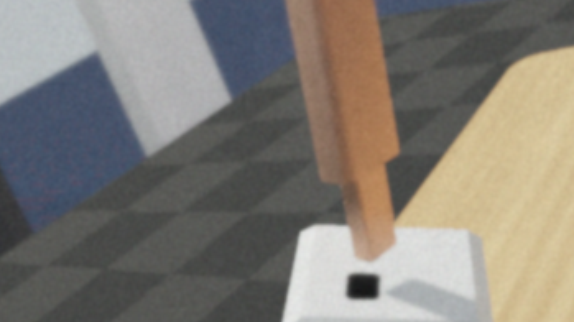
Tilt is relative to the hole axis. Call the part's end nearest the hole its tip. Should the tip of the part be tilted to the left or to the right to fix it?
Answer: The tip should be tilted to the left.
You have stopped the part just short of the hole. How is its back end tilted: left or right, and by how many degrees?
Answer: Left, 10.5°
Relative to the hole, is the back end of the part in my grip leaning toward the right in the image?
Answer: No
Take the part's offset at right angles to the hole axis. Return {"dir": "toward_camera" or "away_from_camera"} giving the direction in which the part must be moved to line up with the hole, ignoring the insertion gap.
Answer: {"dir": "toward_camera"}
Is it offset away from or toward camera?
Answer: Away
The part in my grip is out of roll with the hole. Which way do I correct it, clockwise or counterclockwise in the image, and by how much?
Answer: Counterclockwise, by 37.0°.
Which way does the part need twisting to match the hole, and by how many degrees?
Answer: Counterclockwise, 37.0°
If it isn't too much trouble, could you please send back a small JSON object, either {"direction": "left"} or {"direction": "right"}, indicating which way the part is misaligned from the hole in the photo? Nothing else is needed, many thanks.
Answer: {"direction": "right"}
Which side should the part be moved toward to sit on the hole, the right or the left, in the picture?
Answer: left
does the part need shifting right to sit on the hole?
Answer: no
